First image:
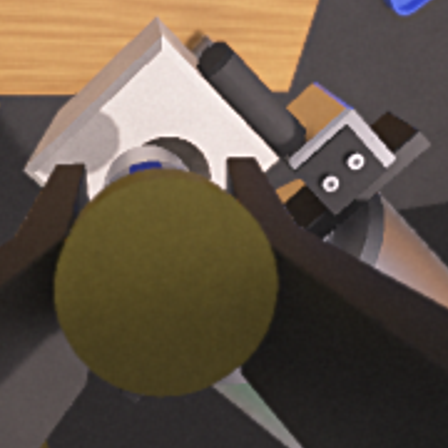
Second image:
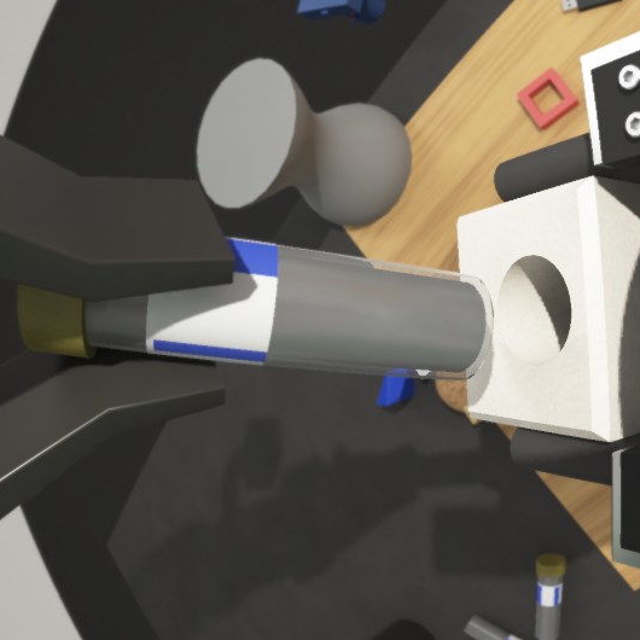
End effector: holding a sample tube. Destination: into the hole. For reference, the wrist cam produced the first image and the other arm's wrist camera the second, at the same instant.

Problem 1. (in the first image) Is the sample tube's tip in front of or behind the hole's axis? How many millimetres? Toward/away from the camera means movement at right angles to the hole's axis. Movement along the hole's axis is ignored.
In front, 1.8 mm
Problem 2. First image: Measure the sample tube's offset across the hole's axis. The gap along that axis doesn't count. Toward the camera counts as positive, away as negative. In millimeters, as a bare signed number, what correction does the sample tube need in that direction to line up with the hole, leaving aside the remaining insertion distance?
-1.8
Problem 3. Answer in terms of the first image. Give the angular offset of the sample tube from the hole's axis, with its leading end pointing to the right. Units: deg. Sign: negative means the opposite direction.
-2
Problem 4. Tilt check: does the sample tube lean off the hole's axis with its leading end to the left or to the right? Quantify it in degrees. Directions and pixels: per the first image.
Left, 2 degrees
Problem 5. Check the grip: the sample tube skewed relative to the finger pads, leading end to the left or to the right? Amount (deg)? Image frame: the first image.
Left, 3 degrees
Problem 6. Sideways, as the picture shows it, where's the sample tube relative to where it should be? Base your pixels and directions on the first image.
Too far left
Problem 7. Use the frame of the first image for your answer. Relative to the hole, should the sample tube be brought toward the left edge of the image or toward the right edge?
It should be brought toward the right edge.
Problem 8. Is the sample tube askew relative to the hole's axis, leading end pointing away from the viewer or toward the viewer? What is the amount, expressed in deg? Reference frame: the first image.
Away, 12 degrees
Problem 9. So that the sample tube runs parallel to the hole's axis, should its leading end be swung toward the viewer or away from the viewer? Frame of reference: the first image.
Toward
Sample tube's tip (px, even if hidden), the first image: [147, 188]
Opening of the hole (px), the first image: [168, 178]
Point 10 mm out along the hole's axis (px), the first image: [169, 192]
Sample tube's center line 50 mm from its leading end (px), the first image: [157, 238]
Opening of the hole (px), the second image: [531, 310]
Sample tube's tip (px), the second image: [469, 328]
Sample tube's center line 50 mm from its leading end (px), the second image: [179, 293]
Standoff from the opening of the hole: 11.0 mm
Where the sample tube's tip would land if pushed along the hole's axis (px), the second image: [516, 324]
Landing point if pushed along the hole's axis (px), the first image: [147, 172]
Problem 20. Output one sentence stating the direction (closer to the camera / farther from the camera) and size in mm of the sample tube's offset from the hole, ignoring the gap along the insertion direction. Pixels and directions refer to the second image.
The sample tube is 4.6 mm farther from the camera.
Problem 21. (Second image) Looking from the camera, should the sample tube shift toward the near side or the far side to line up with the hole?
Near side
